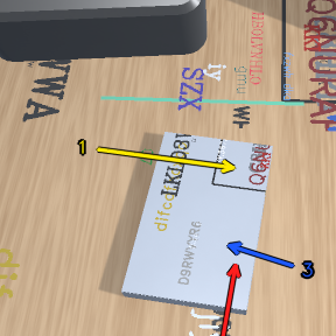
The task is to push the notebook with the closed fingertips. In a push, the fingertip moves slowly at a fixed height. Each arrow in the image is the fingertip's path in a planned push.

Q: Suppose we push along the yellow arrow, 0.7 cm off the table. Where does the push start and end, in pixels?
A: From (98, 149) to (232, 167)

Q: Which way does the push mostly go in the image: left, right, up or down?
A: right

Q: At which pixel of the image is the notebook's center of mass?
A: (202, 217)

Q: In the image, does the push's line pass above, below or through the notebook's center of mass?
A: Above it

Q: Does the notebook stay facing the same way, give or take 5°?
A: No
